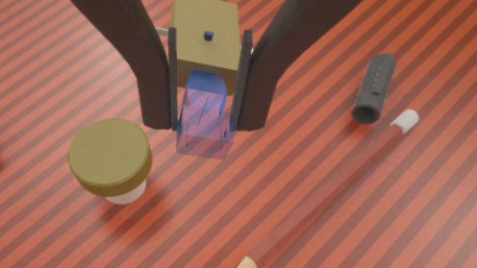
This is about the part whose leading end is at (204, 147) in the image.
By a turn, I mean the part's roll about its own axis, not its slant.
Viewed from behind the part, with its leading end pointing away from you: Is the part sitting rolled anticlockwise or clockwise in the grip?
anticlockwise

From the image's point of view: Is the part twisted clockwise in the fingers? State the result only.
yes

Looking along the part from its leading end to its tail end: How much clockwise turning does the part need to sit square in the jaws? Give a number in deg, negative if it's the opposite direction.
-12

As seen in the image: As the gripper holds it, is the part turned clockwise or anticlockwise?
clockwise
